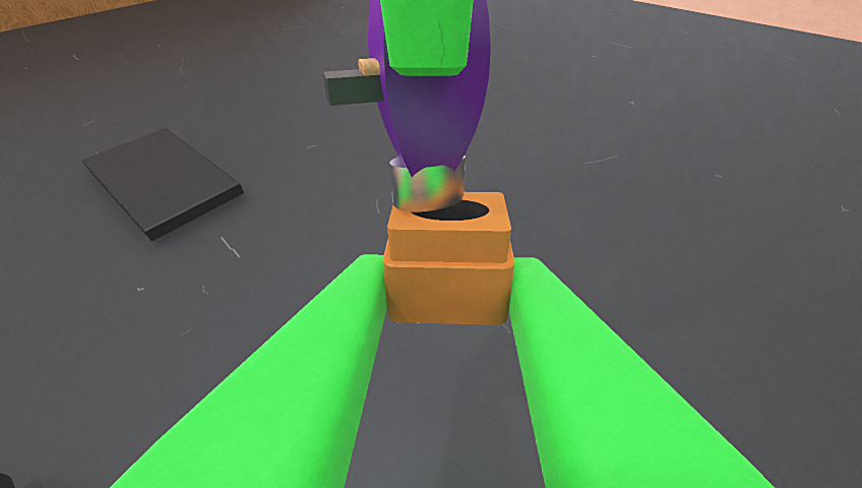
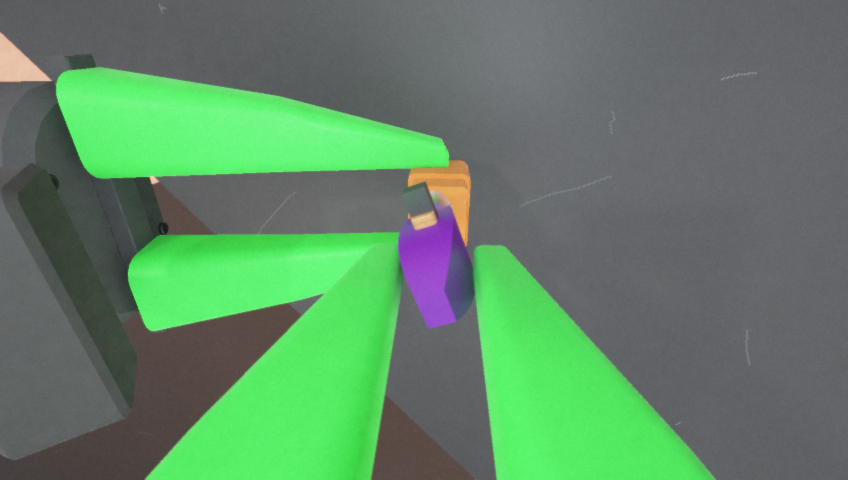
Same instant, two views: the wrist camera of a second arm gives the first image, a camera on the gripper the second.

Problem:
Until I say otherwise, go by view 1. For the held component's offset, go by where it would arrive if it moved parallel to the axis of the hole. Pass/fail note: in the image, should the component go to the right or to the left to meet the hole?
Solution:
To the right
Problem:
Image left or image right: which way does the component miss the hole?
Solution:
Image left
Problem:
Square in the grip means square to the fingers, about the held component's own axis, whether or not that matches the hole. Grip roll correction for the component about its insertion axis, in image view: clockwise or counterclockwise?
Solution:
clockwise
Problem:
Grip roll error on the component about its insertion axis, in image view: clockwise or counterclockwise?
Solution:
counterclockwise
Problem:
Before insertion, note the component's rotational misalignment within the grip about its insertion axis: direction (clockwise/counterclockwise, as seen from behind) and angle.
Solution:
Counterclockwise, 20°
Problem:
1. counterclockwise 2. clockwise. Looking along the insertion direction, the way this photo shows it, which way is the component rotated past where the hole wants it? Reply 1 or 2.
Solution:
1
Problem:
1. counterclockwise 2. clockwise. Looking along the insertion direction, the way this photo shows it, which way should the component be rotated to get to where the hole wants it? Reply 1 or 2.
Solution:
2
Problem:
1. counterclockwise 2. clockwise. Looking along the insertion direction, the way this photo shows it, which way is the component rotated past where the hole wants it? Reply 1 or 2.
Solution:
1
